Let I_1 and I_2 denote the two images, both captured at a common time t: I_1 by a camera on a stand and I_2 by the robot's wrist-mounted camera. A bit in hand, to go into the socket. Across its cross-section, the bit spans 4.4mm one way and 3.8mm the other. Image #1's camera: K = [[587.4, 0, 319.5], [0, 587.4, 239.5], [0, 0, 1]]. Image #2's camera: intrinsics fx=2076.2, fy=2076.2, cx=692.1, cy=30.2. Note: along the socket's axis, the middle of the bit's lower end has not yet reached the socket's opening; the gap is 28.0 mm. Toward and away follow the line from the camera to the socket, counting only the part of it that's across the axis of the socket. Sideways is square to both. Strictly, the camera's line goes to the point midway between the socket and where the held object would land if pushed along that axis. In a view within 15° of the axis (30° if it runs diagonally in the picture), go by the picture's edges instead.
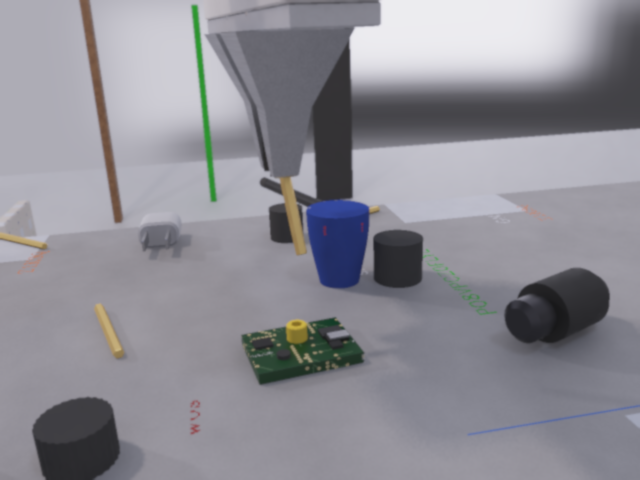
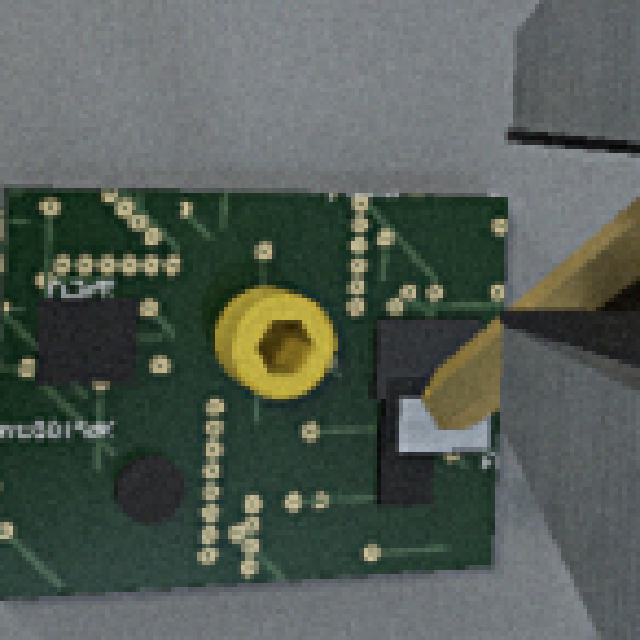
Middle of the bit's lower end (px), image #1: [301, 254]
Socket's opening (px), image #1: [296, 323]
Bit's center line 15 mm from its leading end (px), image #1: [293, 214]
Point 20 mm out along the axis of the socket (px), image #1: [293, 276]
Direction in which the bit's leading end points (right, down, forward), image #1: [0.21, 0.98, 0.03]
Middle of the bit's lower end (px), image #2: [452, 400]
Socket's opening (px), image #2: [285, 347]
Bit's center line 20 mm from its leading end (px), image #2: [543, 328]
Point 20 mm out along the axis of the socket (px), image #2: [363, 384]
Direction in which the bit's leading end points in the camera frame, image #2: [-0.36, 0.36, 0.86]
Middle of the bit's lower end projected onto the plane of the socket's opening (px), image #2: [330, 346]
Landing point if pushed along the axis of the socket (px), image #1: [305, 322]
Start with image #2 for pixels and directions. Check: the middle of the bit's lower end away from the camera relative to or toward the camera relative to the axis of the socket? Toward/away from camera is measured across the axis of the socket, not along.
Away
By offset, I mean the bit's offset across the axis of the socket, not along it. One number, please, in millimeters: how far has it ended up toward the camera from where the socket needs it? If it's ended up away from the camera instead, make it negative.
-3.2 mm
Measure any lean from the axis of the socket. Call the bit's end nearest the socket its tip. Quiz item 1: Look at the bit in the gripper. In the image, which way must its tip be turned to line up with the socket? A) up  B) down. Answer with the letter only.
A
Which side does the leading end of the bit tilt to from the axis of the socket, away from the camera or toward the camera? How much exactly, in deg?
13° away
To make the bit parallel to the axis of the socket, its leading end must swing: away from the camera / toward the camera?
Toward
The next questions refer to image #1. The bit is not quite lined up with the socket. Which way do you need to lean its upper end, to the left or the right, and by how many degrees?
To the right, 9°
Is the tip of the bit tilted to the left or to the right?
The tip is tilted to the right.
